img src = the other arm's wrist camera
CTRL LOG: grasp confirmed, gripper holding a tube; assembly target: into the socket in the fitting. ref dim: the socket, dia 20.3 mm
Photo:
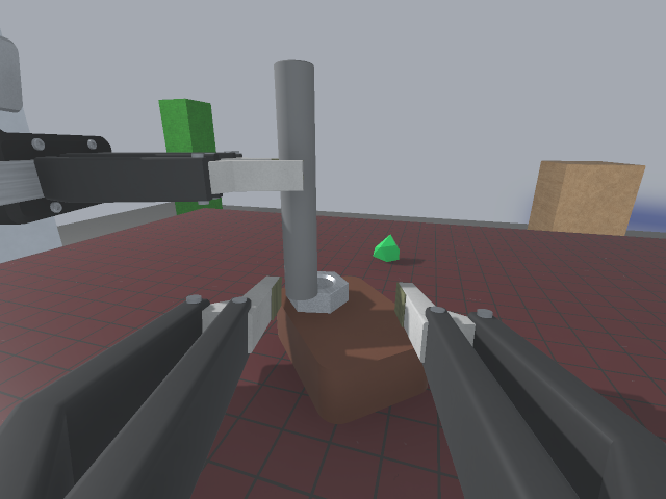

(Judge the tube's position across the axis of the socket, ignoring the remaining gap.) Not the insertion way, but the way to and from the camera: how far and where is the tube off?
16.2 mm too close to the camera
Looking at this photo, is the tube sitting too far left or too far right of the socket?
It's sitting too far left.
